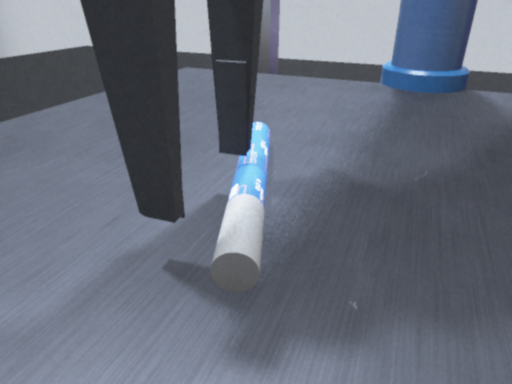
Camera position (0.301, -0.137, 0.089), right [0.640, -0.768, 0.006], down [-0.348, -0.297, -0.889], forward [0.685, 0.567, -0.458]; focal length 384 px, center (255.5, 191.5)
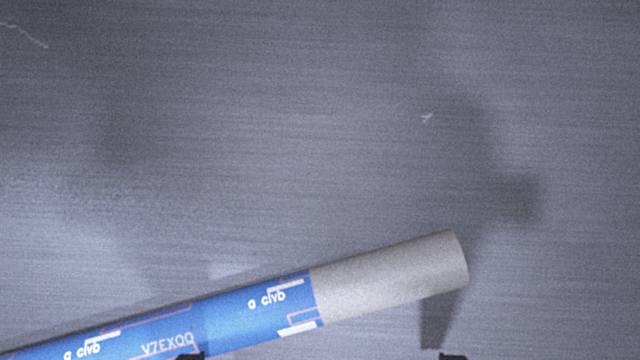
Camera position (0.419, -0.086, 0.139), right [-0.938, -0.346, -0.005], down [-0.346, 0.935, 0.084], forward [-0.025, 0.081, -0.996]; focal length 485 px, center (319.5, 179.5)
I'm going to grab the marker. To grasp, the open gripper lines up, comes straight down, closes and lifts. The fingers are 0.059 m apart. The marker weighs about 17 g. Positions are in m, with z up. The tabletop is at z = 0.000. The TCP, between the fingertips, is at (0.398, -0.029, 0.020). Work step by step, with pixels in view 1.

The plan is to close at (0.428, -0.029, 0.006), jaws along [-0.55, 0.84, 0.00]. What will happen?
Open fingertips: (191, 184) and (312, 191)
Their height above the table: 0.006 m
Way in: clear.
The fingers overlap it by 0.011 m from their tips.
Width at the pads: 0.016 m
Once gripped, the pads press on it head-on.
Weight: about 17 g
Center of mass: (250, 180), 0.002 m horizontally from the middle of where it's gripped
The pads can hold that.
Answer: It's held firmly, and lifts cleanly.
